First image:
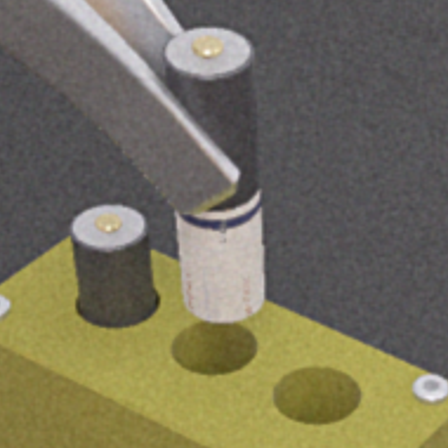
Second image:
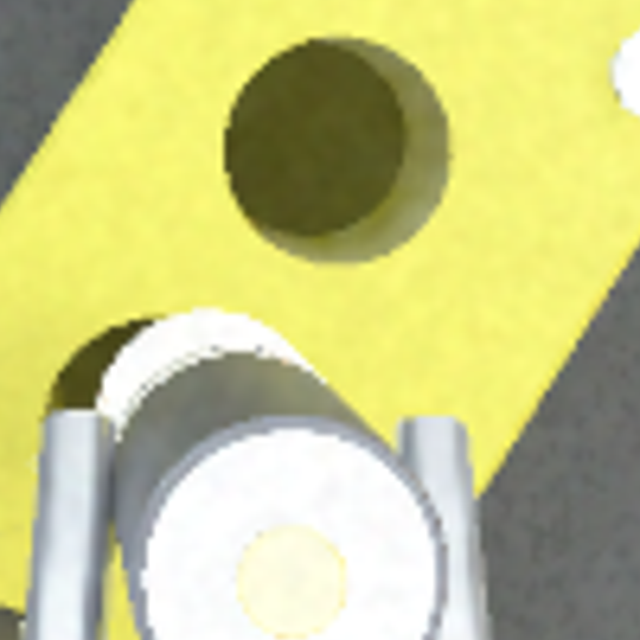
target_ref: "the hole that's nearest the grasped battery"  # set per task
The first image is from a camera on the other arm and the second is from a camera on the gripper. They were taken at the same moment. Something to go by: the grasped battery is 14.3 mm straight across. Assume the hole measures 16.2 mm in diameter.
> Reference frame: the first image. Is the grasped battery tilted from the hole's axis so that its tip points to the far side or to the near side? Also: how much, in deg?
2.9° to the far side

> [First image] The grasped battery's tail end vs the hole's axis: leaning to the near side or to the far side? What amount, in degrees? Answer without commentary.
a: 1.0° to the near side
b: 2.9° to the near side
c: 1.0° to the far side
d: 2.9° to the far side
b

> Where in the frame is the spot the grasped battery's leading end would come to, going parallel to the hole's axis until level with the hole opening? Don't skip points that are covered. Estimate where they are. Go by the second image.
[202, 393]

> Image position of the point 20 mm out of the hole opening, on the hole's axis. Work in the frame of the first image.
[208, 259]

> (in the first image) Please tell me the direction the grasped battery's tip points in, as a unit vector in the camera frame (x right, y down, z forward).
[-0.04, 0.67, 0.74]

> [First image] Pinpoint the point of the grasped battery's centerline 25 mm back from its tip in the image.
[216, 182]

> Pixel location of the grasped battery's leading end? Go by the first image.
[224, 297]

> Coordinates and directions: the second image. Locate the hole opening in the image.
[157, 433]

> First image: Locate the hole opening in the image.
[214, 347]

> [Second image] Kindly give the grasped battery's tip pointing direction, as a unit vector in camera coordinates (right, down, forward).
[-0.10, 0.03, 0.99]

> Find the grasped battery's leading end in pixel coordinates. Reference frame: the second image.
[207, 422]

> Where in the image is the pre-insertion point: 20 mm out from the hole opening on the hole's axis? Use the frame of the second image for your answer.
[158, 480]

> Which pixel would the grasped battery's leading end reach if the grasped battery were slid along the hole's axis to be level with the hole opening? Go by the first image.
[227, 358]

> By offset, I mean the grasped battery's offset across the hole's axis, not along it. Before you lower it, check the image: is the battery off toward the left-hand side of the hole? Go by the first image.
No

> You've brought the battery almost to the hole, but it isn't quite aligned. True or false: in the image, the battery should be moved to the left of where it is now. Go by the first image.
True

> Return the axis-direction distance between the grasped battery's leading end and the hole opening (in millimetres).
14
